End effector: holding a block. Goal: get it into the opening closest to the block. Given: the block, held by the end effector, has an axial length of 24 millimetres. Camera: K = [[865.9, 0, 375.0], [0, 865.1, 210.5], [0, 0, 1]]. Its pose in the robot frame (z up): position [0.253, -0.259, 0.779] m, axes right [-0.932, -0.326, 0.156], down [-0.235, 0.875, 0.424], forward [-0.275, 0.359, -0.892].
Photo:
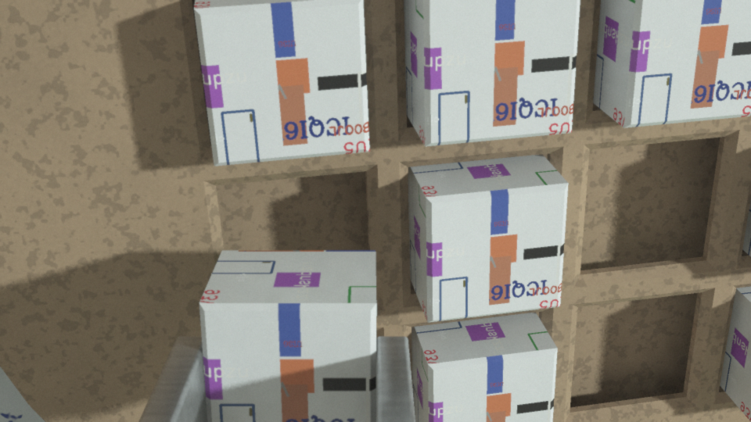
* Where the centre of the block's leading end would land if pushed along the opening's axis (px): (294, 273)
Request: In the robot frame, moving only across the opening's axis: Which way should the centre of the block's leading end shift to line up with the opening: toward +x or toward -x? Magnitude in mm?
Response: +x, 1 mm
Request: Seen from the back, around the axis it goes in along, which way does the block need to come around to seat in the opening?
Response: Counterclockwise
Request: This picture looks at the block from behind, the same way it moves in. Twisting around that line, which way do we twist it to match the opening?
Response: Counterclockwise.
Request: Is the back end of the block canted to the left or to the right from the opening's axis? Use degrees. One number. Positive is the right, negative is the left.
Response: -8
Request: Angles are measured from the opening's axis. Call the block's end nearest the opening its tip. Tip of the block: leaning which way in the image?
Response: Right
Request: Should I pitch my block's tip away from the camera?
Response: No.
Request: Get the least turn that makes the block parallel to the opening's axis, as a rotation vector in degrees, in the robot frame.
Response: [-3, -10, 0]
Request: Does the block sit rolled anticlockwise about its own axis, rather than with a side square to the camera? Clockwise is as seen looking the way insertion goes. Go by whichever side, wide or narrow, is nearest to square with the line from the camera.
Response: Yes
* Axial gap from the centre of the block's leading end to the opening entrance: 17 mm
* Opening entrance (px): (298, 248)
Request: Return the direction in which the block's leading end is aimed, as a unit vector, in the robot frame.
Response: [-0.18, 0.05, -0.98]
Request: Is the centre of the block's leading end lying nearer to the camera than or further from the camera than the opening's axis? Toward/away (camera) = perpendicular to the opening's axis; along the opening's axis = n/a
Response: Further
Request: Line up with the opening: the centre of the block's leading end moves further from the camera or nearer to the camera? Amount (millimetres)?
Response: Nearer, 6 mm
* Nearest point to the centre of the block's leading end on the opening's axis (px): (305, 290)
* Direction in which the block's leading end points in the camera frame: [-0.01, -0.33, 0.94]
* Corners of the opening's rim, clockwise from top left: (215, 189), (367, 174), (373, 303), (232, 319)
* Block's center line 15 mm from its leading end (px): (294, 356)
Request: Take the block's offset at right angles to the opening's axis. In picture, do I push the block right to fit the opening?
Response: Yes
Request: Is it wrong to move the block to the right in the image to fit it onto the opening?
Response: No
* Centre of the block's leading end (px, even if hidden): (301, 317)
